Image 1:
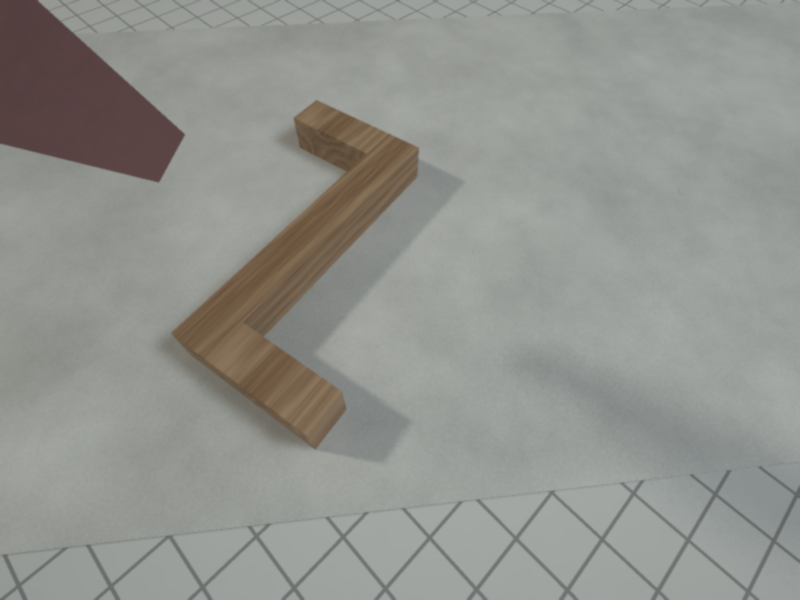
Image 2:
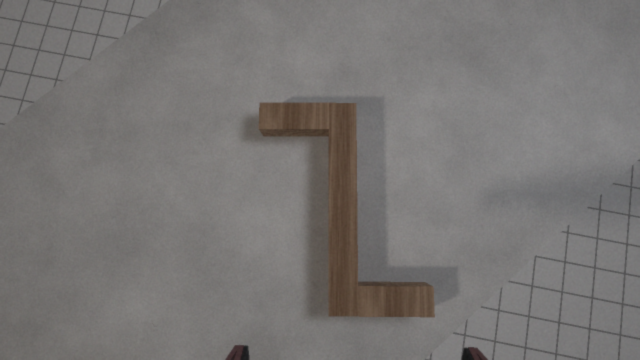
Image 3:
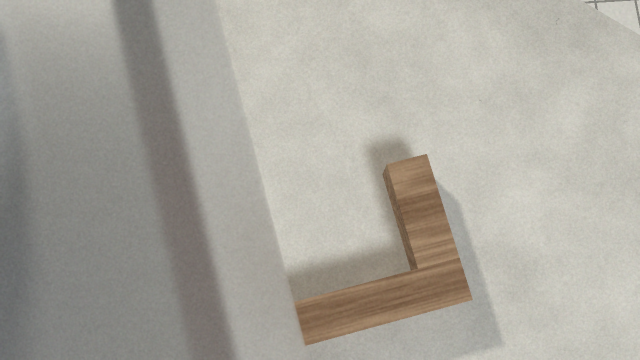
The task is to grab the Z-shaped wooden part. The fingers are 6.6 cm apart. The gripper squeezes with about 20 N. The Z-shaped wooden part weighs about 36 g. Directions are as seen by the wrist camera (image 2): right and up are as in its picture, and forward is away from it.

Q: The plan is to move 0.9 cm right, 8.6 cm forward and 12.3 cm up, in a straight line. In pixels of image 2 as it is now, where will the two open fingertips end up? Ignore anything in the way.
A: [296, 58] and [413, 58]

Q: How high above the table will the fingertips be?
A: 3.6 cm

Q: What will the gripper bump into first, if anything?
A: Nothing
